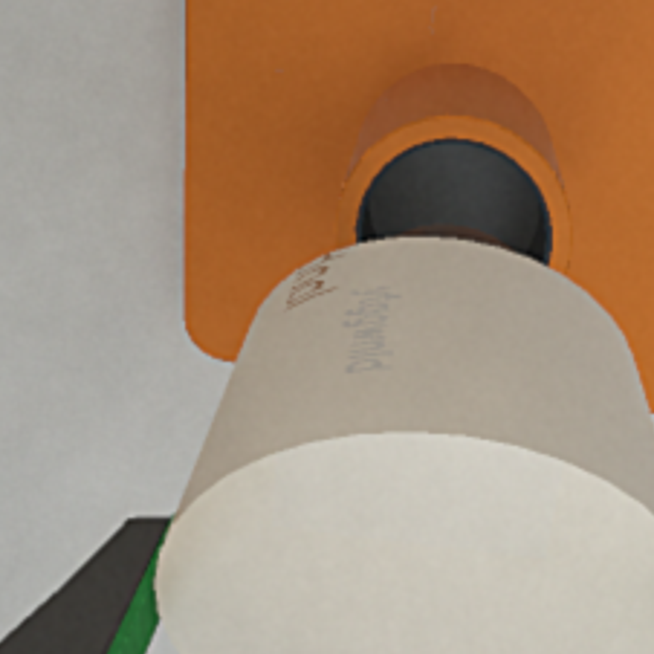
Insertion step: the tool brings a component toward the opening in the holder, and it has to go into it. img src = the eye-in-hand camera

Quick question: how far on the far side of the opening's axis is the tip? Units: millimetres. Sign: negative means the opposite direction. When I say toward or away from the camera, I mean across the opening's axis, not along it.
2.9
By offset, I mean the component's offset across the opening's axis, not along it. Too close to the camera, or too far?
Too far.
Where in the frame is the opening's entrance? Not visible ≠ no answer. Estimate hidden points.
(454, 240)
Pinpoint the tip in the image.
(445, 322)
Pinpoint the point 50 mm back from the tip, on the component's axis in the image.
(440, 495)
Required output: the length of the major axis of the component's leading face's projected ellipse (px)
193 px
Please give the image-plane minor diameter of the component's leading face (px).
184 px
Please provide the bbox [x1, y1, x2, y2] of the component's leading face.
[348, 226, 542, 411]
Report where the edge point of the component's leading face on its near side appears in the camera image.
(448, 226)
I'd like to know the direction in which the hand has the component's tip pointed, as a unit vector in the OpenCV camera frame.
[-0.05, -0.53, 0.85]
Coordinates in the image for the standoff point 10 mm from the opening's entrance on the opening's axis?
(454, 260)
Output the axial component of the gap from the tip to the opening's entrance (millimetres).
28.4 mm
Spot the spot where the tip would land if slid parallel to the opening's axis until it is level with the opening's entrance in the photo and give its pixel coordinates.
(447, 258)
